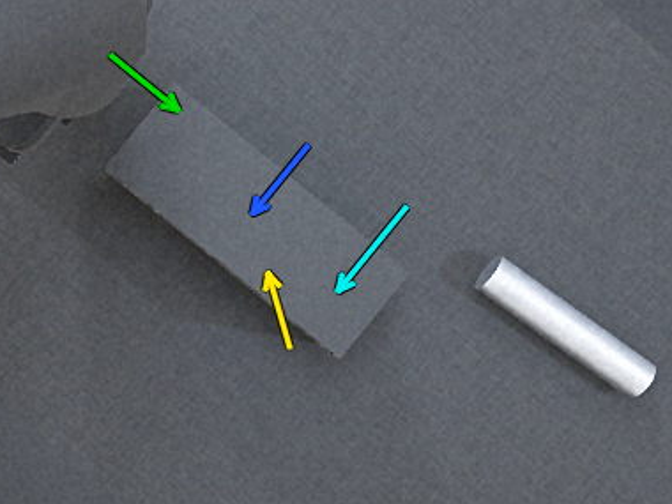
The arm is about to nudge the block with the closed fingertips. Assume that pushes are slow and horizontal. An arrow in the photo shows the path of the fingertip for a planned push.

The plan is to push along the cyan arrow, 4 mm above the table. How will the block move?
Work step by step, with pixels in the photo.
The push goes from [406, 207] to [338, 290].
In the photo, it goes mostly down.
The center of mass is at [249, 220]. Projected to the push's height, it's at [243, 219].
The push's line passes right of the center of mass.
Pushing down, right of the center of mass, turns it clockwise.
Answer: It slides, and turns clockwise by about 25° (seen from above).
